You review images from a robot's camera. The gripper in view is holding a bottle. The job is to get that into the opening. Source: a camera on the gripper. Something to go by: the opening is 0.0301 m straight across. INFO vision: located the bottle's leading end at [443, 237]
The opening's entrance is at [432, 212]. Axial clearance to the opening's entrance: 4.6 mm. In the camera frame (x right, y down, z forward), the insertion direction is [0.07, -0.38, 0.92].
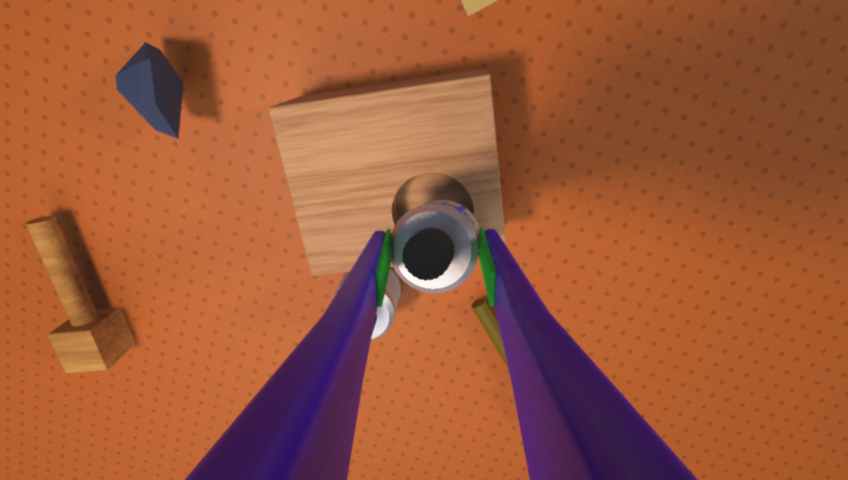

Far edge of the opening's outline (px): [428, 250]
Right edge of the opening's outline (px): [473, 217]
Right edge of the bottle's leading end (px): [475, 242]
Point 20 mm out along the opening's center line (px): [429, 232]
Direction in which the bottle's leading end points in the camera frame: [0.16, -0.13, 0.98]
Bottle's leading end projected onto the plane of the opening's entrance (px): [443, 233]
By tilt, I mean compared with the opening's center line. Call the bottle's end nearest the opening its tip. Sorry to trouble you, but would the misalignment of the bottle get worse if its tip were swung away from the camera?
Yes
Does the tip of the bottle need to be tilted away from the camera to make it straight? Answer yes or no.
no
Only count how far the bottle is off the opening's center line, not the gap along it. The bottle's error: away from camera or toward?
Away from the camera.
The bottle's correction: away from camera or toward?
Toward the camera.
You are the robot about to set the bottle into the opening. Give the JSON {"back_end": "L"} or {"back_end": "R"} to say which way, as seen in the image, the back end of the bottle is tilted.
{"back_end": "L"}
